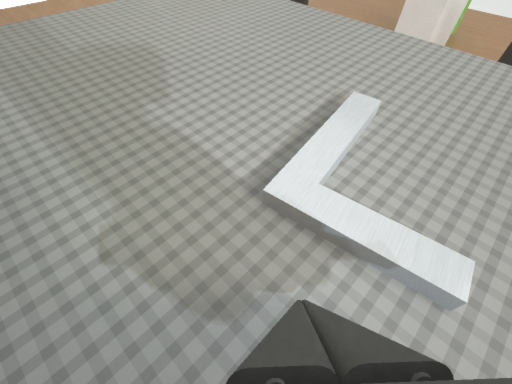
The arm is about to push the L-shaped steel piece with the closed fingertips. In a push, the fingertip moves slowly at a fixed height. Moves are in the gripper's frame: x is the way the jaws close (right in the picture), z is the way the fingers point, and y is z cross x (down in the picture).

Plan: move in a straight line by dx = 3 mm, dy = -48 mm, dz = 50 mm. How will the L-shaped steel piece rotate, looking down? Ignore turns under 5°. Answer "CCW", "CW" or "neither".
CW

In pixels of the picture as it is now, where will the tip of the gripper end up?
[289, 184]

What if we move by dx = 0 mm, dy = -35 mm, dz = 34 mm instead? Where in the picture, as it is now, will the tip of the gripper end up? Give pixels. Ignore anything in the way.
[288, 210]
